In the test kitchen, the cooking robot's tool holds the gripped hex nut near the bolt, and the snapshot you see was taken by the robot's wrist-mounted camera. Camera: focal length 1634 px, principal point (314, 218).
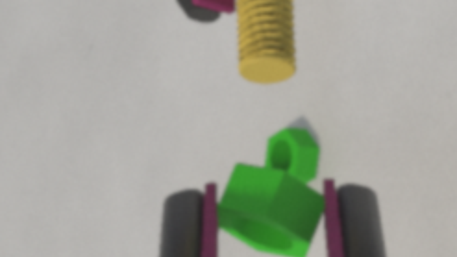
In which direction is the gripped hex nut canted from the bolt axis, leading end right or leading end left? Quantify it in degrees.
23 degrees right
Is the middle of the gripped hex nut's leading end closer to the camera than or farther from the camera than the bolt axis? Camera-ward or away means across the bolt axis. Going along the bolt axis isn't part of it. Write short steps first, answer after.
Leading end at (280, 188), bolt at (267, 72)
Gap along the axis ≈ 12.2 mm
Pushed straight on, it lands at (276, 76)
Its miss has a component of 4.7 px farther from the camera
Scale that way ≈ 4.3 px/mm
Offset = 4.7 / 4.3 = 1.1 mm
Answer: farther
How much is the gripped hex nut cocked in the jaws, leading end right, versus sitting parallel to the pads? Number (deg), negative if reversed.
23
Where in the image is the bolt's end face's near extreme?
(266, 59)
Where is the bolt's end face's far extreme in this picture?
(267, 84)
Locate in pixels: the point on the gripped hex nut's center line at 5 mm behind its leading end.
(261, 233)
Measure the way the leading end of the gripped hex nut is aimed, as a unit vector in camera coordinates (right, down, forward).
[0.35, -0.87, 0.34]
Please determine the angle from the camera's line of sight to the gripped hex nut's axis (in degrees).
70
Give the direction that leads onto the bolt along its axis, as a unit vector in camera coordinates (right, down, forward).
[-0.04, -0.94, 0.35]
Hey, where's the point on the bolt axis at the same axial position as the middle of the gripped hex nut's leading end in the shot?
(271, 184)
